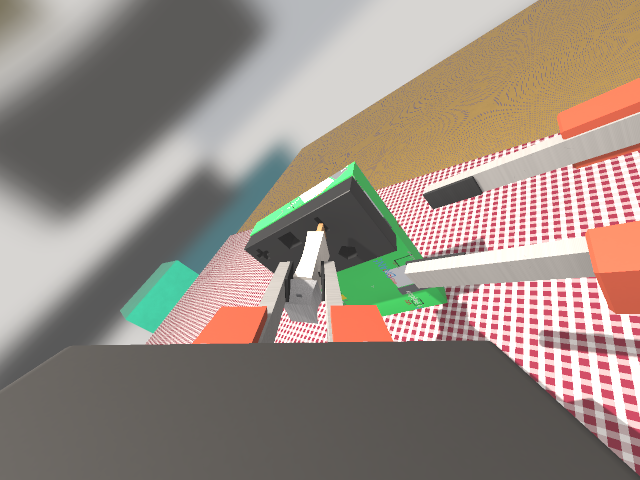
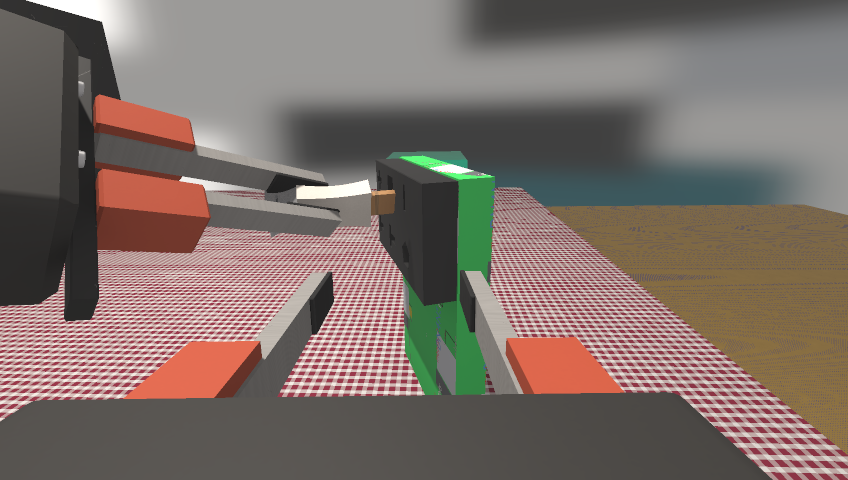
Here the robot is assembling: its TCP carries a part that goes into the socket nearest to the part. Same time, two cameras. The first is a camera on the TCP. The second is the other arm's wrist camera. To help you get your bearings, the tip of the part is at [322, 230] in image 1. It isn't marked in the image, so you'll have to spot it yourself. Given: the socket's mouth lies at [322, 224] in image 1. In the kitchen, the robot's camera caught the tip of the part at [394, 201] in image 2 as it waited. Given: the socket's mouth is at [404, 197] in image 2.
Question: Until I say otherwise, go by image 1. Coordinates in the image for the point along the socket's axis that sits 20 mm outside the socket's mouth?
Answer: [316, 243]
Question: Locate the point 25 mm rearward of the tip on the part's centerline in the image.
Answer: [315, 257]
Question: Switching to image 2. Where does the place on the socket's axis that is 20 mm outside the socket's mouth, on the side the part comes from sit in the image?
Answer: [368, 200]
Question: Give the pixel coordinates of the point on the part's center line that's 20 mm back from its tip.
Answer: [357, 204]
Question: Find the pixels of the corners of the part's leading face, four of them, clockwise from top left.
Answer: [394, 190], [395, 193], [394, 212], [393, 208]
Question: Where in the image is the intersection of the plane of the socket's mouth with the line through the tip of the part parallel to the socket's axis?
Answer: [404, 200]
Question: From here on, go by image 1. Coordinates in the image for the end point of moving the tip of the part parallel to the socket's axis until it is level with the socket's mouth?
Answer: [324, 225]
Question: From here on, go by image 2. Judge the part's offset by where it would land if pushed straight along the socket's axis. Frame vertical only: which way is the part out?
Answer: Toward the bottom
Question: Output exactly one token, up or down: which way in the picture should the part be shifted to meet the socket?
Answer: up
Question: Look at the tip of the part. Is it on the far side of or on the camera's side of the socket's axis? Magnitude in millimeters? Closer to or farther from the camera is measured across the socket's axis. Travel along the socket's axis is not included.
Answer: 0 mm
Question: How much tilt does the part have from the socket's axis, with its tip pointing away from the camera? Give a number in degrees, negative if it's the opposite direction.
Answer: -2
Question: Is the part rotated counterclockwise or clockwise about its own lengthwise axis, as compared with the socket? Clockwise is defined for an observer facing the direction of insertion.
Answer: clockwise
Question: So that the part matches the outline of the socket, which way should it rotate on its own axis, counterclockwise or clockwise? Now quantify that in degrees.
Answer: counterclockwise, 29°
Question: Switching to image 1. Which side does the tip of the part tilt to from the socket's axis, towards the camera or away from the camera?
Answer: towards
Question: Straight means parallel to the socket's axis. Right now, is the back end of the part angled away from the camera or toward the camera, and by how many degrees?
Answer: Away from the camera, 2 degrees
